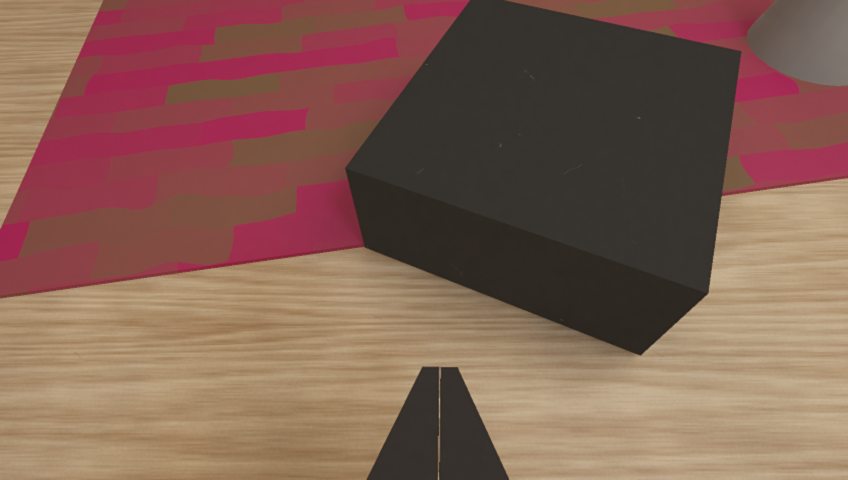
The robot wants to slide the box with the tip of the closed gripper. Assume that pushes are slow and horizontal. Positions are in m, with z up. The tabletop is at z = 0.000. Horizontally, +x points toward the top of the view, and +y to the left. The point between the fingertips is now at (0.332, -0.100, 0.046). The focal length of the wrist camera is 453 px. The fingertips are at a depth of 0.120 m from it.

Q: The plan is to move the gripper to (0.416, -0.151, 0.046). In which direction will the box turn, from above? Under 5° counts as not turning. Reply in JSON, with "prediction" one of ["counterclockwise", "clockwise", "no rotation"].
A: {"prediction": "counterclockwise"}

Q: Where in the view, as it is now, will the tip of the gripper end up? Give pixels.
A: (574, 155)

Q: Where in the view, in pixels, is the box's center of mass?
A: (547, 152)

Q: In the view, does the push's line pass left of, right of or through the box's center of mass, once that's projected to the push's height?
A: Right of it
